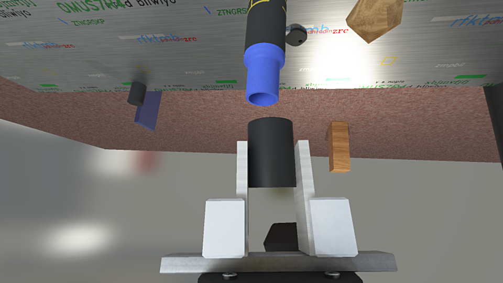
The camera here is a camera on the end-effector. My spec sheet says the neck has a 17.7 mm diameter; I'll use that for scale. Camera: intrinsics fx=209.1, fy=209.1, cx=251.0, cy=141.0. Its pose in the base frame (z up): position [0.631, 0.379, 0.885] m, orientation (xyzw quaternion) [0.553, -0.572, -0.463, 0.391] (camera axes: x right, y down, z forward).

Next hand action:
Tilt the held lid's back end 4 degrees left and 3 degrees to the near side, pivoting on its leading end. Shift the held lid 4.7 mm left and 2.4 mm to the far side. Then push it straight on.
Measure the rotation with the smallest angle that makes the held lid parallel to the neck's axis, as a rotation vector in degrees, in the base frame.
[-4, 3, 0]
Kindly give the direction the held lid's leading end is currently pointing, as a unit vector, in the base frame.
[0.06, 0.07, -1.00]
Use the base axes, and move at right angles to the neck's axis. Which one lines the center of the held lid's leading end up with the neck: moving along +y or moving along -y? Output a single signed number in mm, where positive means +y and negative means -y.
4.8
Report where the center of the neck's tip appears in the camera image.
(262, 99)
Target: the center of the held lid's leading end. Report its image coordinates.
(269, 124)
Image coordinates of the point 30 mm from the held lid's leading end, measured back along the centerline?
(271, 185)
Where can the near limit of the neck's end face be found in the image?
(262, 91)
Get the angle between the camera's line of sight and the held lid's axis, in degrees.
73 degrees
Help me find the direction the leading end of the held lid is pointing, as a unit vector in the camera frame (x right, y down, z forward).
[-0.01, -0.98, 0.22]
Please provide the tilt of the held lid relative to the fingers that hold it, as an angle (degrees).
10 degrees
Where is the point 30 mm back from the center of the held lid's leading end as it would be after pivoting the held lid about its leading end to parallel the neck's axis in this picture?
(267, 184)
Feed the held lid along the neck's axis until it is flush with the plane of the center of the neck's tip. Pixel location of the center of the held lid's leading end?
(271, 97)
